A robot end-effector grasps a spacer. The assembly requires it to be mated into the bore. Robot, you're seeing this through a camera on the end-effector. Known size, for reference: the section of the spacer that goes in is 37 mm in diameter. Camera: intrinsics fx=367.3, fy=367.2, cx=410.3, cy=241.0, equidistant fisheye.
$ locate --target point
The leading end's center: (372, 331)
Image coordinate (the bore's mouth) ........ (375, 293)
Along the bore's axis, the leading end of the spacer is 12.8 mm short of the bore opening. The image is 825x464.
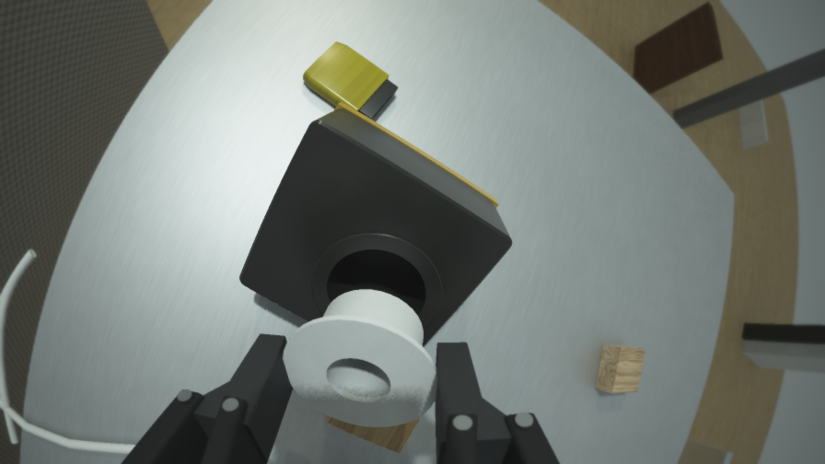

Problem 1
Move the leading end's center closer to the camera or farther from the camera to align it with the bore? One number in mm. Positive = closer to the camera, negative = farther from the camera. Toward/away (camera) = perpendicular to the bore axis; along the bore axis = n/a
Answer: 8
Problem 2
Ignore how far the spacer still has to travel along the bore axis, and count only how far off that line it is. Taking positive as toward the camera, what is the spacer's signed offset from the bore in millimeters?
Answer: -8 mm
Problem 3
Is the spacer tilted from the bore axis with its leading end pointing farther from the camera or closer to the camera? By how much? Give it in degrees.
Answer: 1° closer
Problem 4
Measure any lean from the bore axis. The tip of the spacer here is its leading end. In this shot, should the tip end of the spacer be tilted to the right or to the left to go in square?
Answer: It should be tilted to the left.
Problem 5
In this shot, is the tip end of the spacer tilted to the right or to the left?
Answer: It's tilted to the right.
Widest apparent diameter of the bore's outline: 99 px
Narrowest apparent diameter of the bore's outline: 81 px
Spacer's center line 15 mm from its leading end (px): (364, 360)
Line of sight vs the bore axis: 35°
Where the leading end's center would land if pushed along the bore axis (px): (376, 310)
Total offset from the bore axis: 8 mm
